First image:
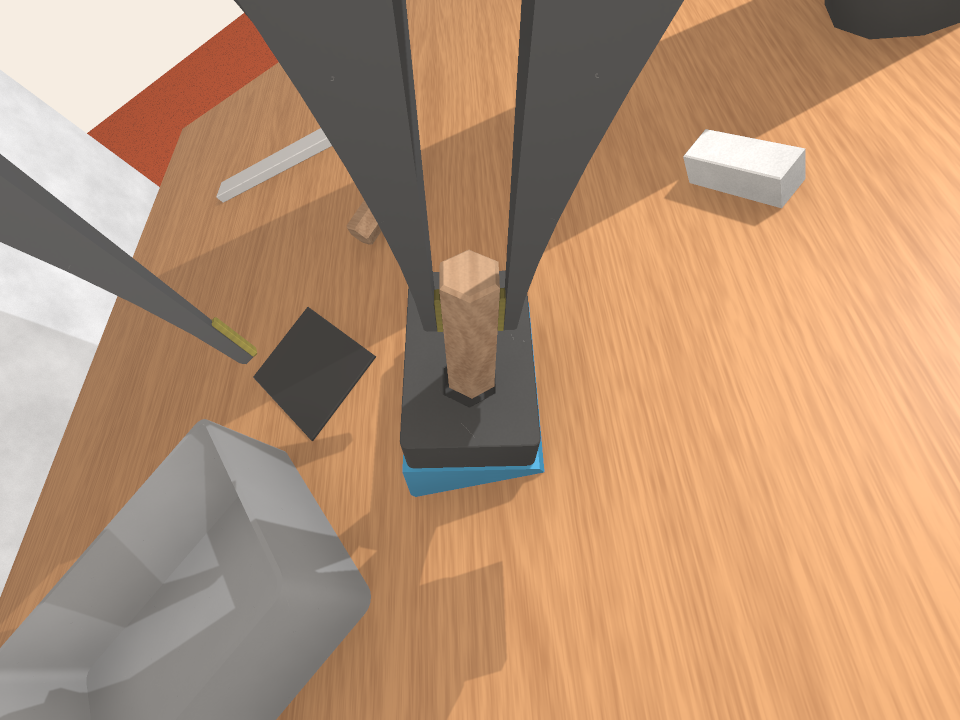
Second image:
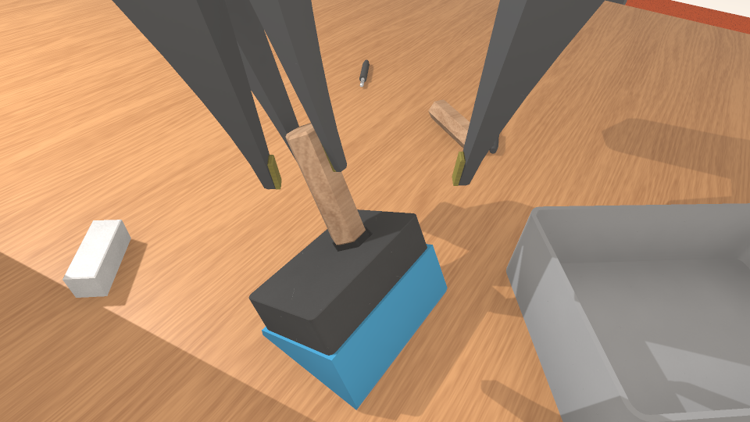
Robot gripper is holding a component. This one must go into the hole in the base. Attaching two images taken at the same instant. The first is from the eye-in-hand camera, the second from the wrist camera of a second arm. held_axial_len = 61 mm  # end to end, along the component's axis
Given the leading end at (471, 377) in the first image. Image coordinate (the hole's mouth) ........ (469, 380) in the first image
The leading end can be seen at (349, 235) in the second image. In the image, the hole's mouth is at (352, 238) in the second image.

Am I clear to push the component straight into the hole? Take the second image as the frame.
Yes. It's lined up and straight, so push it straight in.
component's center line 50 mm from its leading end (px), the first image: (469, 296)
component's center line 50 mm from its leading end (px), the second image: (311, 150)
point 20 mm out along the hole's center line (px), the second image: (338, 206)
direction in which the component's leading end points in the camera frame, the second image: [0.33, 0.84, 0.42]
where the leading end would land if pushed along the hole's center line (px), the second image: (350, 238)
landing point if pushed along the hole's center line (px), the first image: (471, 379)
